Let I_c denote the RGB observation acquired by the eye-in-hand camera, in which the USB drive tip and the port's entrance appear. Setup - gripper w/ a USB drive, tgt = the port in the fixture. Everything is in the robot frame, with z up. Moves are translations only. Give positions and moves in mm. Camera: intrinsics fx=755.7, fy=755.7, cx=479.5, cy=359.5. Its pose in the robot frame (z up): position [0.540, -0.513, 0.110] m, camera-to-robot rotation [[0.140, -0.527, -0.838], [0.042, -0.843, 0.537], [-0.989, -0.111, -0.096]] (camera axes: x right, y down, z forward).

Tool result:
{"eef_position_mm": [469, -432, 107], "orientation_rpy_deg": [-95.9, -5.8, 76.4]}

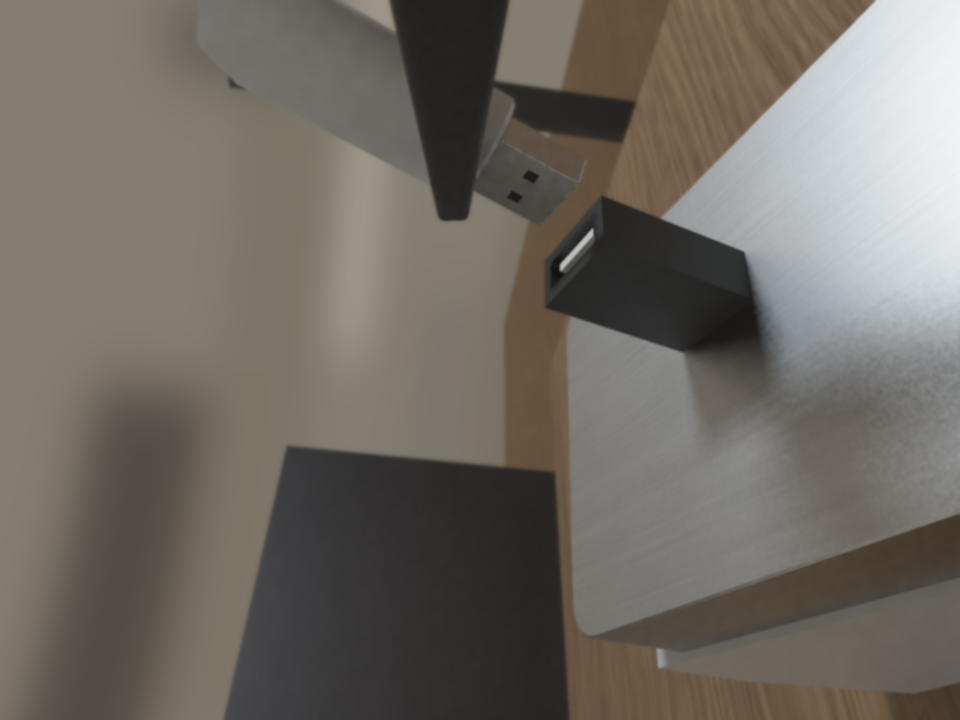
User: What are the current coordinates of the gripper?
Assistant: [469, -432, 107]
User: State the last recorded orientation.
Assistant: [-95.9, -5.8, 76.4]
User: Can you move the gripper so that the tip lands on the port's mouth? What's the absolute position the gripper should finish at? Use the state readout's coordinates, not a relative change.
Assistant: [457, -432, 103]
